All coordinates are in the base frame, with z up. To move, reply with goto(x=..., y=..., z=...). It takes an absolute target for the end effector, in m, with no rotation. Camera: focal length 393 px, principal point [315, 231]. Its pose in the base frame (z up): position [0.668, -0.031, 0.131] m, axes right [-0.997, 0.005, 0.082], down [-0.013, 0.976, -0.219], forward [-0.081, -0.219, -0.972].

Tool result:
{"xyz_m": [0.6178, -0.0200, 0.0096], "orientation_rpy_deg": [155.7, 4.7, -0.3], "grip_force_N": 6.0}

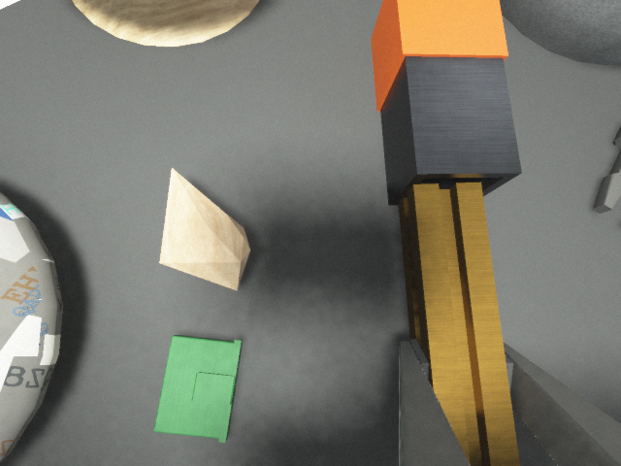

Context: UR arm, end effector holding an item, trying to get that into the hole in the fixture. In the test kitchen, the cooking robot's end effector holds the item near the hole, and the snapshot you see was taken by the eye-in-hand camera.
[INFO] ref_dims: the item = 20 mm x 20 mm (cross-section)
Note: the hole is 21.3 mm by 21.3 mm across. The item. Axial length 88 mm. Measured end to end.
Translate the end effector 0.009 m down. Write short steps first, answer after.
Now at [0.6178, -0.0200, 0.0096]
Move by [0.0000, 0.0000, -0.0090]
x: 0.6178 + 0.0000 = 0.6178
y: -0.0200 + 0.0000 = -0.0200
z: 0.0096 - 0.0090 = 0.0006
Answer: goto(x=0.6178, y=-0.0200, z=0.0006)

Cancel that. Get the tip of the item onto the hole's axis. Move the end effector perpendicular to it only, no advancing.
goto(x=0.6143, y=-0.0201, z=0.0103)
